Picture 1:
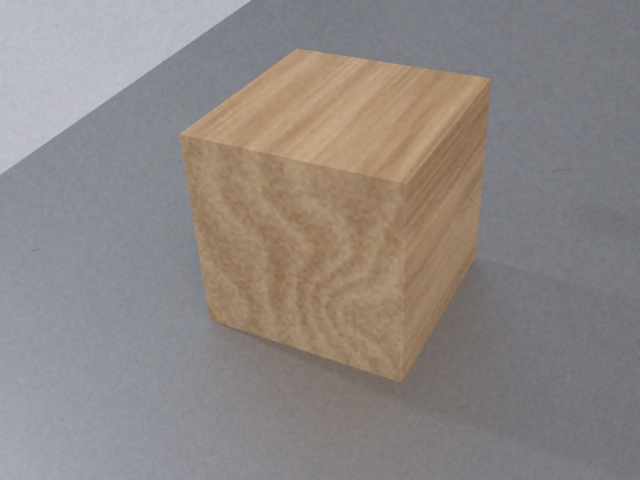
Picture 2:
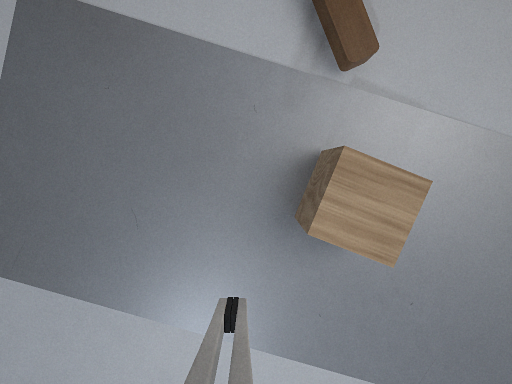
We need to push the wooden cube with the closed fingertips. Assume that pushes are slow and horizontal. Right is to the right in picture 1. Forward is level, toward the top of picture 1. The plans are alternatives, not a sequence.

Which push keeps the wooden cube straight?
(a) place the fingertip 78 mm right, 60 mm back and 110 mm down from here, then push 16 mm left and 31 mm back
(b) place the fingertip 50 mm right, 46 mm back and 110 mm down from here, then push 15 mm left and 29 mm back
(b)
